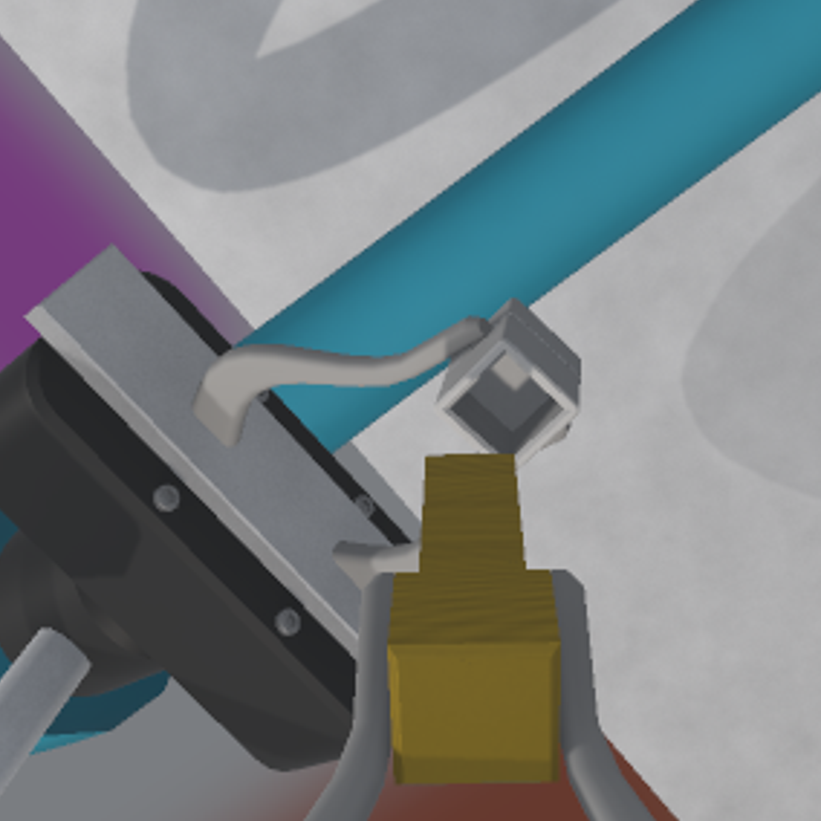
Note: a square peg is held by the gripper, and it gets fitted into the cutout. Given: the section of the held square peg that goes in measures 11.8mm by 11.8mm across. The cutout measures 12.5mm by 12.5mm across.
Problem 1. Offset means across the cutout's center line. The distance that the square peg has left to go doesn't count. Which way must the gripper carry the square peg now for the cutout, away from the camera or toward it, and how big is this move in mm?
Toward the camera, 4.0 mm.
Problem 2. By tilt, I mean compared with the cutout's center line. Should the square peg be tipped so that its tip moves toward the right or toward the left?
Its tip should move toward the right.
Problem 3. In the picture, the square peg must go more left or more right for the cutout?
More right
